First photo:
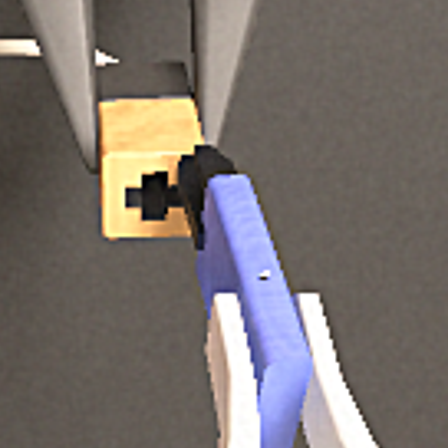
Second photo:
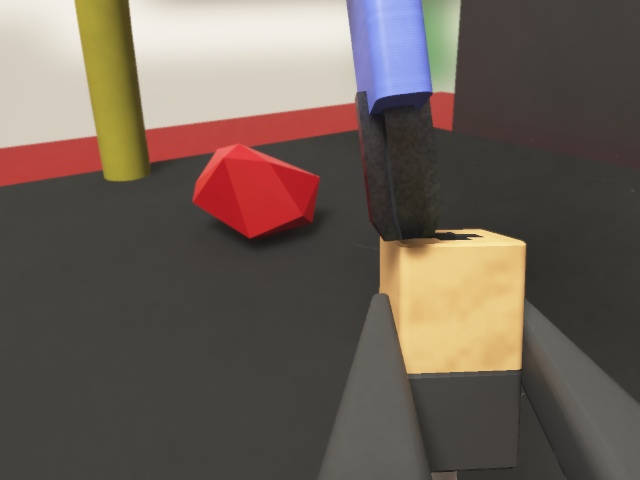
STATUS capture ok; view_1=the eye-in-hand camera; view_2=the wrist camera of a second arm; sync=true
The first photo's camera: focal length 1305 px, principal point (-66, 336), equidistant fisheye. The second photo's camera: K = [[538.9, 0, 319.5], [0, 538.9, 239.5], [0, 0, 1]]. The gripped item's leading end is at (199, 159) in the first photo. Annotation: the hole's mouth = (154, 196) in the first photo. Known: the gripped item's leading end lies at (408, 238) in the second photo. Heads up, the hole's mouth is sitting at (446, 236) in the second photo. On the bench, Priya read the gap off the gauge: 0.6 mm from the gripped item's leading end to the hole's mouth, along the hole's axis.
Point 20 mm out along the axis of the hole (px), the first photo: (164, 271)
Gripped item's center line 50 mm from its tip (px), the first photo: (275, 399)
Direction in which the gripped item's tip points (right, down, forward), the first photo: [-0.06, -0.73, 0.68]
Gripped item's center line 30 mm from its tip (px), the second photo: (379, 6)
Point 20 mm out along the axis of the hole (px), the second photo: (449, 92)
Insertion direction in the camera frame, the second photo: [0.01, 0.99, 0.12]
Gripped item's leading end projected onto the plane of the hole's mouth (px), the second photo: (408, 243)
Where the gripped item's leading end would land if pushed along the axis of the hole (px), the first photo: (199, 157)
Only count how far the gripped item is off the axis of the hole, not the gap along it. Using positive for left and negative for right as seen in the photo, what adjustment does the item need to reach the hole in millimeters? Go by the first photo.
+8.4 mm
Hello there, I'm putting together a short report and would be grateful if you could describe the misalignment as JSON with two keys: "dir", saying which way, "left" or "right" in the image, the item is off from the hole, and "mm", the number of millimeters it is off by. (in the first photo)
{"dir": "right", "mm": 8.4}
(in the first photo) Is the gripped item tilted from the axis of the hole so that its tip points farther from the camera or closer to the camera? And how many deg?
Closer, 8°
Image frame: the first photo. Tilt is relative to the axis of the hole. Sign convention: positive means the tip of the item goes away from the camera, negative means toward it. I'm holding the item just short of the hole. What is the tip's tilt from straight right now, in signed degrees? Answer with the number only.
-8
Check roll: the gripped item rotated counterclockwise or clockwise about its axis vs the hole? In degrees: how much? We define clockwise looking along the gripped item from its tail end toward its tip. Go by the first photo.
Clockwise, 3°
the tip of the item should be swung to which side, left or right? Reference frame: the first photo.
right
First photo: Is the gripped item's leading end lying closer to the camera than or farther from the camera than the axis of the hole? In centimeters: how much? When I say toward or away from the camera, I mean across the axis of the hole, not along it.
Closer, 0.61 cm
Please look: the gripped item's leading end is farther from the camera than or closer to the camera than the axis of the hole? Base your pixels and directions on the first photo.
Closer
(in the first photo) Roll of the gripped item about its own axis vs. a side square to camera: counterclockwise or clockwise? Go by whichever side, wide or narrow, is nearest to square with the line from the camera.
Clockwise
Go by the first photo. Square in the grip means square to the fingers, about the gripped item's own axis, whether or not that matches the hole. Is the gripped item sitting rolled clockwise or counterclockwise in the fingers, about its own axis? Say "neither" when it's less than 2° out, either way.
neither
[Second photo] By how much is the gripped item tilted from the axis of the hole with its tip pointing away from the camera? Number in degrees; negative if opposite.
-5
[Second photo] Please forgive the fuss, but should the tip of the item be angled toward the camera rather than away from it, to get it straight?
No
